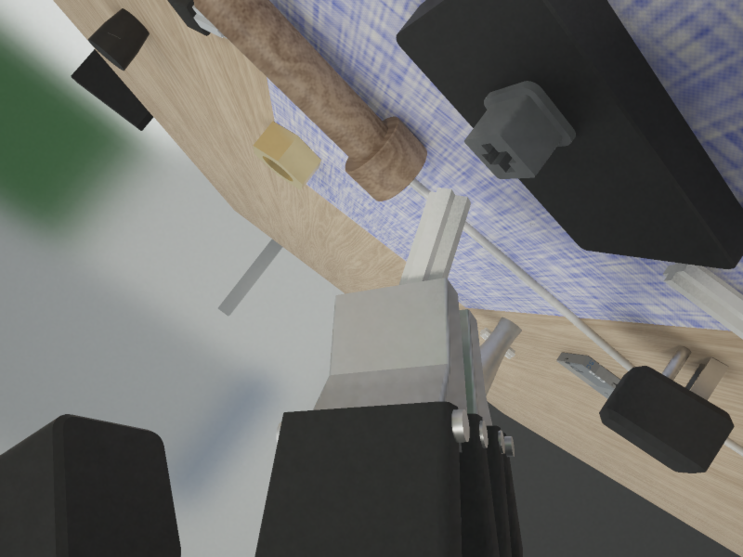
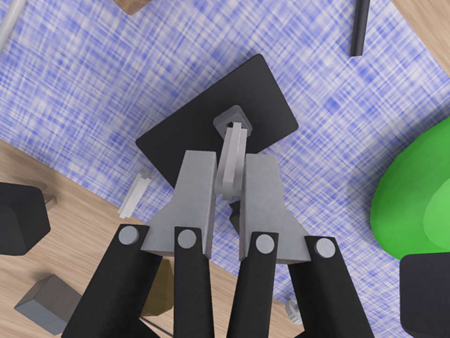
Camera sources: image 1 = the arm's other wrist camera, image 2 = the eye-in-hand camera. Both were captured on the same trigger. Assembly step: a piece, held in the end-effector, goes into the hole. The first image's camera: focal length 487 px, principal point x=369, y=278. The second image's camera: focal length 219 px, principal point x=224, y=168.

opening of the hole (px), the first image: x=498, y=158
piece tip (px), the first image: x=450, y=197
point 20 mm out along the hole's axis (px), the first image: x=447, y=227
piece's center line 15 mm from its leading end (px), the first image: x=430, y=258
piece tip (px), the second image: x=237, y=131
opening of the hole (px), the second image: x=233, y=130
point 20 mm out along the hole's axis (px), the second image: x=234, y=142
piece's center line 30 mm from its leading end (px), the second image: x=229, y=175
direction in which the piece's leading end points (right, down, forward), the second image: [0.13, -0.66, 0.74]
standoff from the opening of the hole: 13.8 mm
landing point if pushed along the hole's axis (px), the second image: x=235, y=124
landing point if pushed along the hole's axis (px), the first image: x=485, y=150
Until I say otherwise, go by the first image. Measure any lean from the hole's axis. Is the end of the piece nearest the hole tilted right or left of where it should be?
left
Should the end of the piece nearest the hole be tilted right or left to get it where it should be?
right
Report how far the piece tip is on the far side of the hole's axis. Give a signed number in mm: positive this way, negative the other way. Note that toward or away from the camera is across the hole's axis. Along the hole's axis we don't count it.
+0.6
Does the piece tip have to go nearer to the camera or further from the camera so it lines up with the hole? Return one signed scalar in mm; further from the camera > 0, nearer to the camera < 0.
-0.6
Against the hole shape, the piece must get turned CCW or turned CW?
CCW
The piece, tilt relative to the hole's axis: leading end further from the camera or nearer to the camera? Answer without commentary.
further
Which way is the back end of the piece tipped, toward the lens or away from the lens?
Toward the lens
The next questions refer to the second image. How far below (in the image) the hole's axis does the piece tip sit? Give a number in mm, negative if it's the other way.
-3.3
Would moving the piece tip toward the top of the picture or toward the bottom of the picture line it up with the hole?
down
